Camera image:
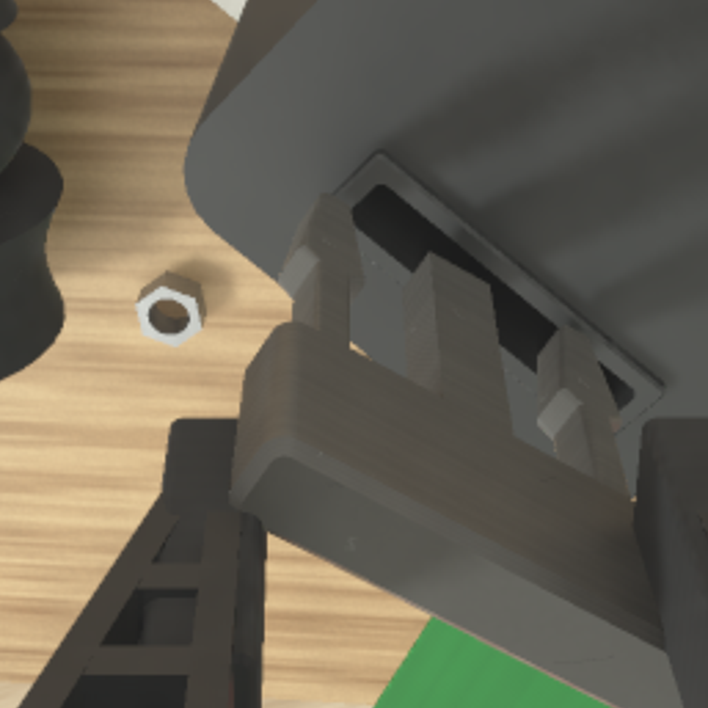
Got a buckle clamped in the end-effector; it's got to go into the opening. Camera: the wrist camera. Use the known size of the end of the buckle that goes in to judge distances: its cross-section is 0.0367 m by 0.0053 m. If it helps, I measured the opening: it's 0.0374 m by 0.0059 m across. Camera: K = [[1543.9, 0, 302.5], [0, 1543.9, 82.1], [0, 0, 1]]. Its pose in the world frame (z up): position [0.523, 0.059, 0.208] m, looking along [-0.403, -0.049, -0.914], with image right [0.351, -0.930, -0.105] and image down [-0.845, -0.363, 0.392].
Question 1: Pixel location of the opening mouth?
(493, 306)
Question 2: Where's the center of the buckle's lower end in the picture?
(445, 284)
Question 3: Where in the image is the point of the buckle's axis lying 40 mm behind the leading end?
(472, 531)
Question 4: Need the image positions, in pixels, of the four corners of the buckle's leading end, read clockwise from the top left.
(322, 189), (591, 339), (563, 376), (295, 229)
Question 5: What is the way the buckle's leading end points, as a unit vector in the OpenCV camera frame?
[0.03, -0.37, 0.93]
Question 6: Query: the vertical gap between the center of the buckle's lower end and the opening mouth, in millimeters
3 mm
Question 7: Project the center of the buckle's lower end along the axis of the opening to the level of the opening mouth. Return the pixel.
(446, 271)
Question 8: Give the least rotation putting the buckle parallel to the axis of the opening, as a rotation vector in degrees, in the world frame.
[-3, -3, 0]
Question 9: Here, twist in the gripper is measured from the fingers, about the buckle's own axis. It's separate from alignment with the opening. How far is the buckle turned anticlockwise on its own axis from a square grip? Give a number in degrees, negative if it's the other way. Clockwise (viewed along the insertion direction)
-31
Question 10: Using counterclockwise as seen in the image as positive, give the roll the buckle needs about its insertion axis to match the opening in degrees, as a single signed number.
-10
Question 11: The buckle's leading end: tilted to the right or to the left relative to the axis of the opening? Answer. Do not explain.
Left
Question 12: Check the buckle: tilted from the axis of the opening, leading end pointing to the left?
Yes
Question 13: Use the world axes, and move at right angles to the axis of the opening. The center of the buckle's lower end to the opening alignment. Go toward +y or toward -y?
-y
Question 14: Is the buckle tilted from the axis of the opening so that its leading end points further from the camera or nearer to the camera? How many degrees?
Further, 1°
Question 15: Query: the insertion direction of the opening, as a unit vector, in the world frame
[0.00, 0.00, -1.00]
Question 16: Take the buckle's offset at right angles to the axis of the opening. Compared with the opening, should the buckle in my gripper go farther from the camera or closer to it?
It should go farther from the camera.
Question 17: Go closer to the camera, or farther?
Farther.
